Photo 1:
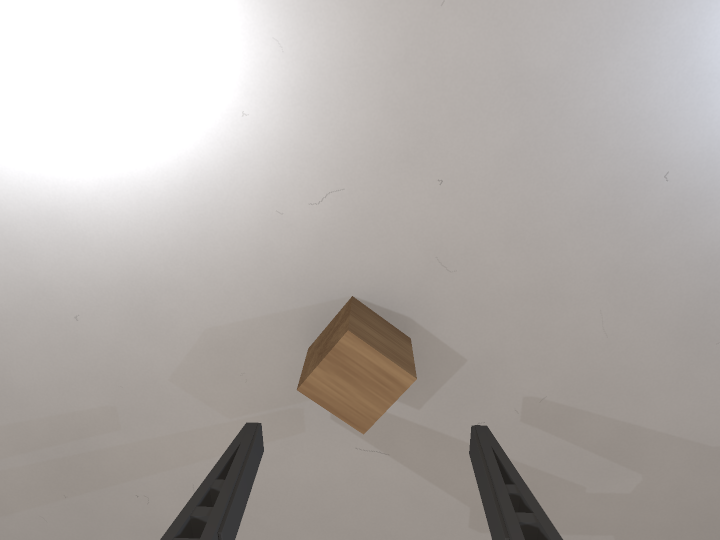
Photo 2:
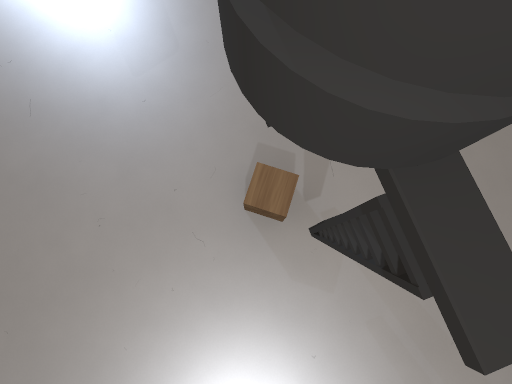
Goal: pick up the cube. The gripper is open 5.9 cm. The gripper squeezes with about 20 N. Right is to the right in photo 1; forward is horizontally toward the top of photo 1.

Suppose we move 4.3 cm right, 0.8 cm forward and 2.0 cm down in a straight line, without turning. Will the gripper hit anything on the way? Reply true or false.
true
